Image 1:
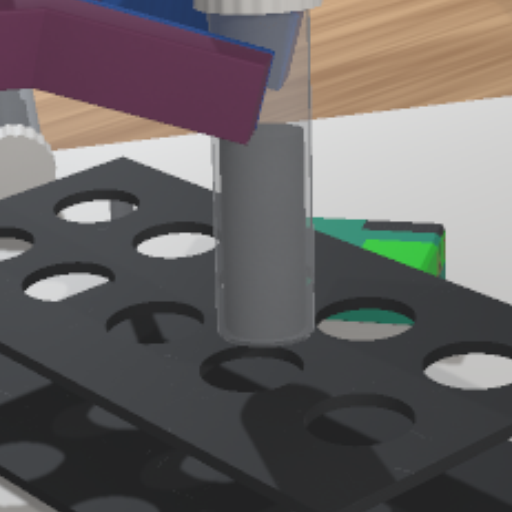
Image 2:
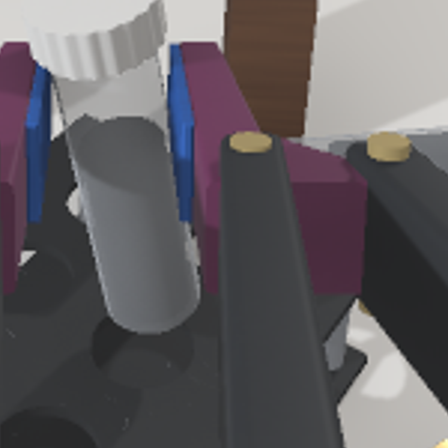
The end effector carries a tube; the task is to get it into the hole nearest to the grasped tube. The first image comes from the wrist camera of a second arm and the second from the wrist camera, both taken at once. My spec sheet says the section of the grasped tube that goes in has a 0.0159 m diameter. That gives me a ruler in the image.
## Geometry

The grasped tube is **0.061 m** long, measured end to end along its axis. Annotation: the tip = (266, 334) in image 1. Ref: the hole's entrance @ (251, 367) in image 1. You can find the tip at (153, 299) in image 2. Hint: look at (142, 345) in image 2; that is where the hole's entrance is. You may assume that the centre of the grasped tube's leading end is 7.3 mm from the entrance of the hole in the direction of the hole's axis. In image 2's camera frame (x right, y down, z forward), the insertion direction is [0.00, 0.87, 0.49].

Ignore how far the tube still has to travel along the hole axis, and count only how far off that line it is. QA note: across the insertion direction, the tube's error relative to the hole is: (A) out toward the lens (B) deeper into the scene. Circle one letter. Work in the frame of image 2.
B

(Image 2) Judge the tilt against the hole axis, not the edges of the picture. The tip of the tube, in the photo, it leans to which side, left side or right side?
right

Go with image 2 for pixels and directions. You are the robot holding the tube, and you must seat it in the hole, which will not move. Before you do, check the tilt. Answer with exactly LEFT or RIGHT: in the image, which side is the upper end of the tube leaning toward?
LEFT

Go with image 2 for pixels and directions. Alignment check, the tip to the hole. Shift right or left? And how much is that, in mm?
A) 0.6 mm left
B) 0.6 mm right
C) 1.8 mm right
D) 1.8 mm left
D

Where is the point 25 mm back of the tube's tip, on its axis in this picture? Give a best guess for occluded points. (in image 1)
(262, 184)

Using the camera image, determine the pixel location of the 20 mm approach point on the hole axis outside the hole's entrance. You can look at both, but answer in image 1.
(244, 257)

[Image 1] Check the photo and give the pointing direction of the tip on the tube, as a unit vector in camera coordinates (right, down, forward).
[0.05, 0.95, 0.30]

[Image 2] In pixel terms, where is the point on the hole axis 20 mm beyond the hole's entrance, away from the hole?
(144, 257)

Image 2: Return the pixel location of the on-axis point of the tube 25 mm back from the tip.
(130, 186)

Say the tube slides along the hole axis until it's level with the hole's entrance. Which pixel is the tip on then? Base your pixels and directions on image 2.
(153, 330)

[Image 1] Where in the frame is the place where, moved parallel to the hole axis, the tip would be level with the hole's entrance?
(268, 374)
